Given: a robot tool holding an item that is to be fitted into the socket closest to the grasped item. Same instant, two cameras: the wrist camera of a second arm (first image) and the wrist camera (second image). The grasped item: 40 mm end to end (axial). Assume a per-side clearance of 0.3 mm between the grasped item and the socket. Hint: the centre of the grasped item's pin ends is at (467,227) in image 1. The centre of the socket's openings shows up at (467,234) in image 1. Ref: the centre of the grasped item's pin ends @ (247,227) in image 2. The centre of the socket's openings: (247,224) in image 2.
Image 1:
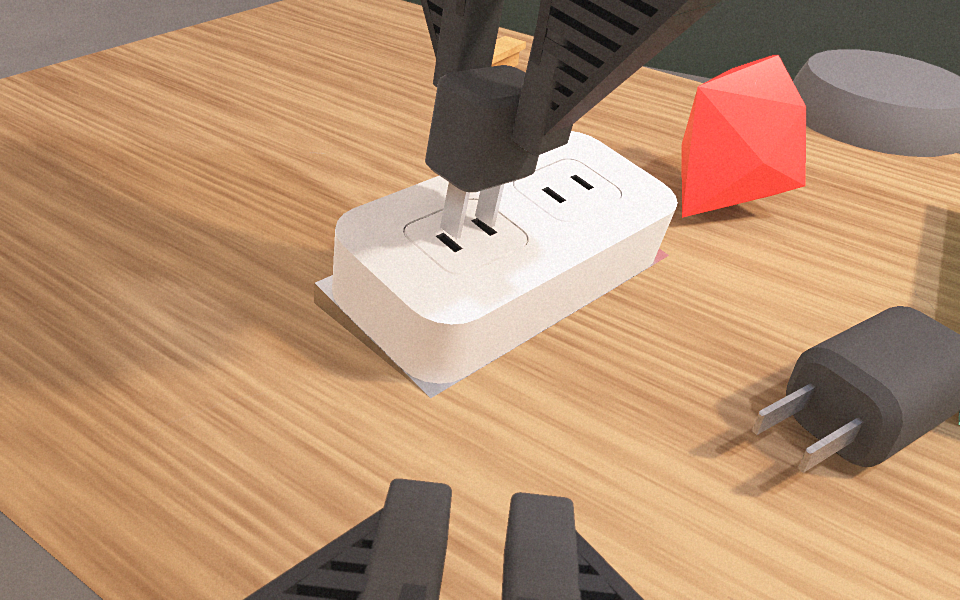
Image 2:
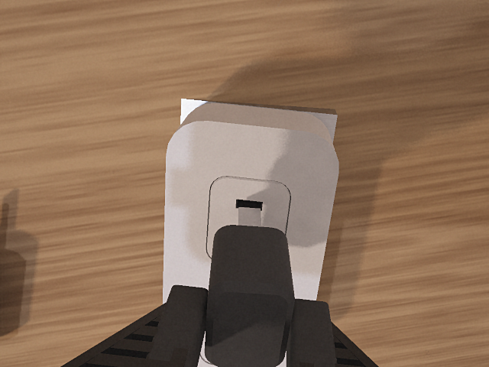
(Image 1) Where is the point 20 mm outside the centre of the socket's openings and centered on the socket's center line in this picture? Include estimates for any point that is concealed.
(479,171)

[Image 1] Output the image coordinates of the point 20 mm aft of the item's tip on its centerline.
(482,159)

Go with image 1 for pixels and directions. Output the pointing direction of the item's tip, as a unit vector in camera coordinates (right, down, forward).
[-0.19, 0.80, 0.57]

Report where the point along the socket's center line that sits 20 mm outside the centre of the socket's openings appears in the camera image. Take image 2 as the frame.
(242,260)

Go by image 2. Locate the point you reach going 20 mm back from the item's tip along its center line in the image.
(247,272)

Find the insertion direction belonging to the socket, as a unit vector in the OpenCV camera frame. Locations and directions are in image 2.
[0.06, -0.38, 0.92]

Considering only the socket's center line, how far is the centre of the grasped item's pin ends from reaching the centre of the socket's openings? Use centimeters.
0.20 cm

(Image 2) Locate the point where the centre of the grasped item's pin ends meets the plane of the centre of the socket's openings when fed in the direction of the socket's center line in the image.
(247,224)

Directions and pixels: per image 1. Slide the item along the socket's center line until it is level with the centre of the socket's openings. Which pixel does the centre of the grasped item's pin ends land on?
(466,233)

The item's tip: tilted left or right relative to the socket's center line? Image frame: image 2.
left

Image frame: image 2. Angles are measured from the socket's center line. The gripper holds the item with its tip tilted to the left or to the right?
The tip is tilted to the left.

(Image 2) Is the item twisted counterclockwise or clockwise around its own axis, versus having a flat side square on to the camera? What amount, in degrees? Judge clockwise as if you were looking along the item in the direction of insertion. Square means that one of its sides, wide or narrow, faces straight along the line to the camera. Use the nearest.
5° clockwise

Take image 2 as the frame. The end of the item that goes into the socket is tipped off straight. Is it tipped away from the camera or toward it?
toward

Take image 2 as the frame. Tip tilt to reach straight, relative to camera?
6° away from the camera.

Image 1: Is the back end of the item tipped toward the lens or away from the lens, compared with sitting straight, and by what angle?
Away from the lens, 8°

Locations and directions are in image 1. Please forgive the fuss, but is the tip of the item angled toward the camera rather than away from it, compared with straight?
Yes
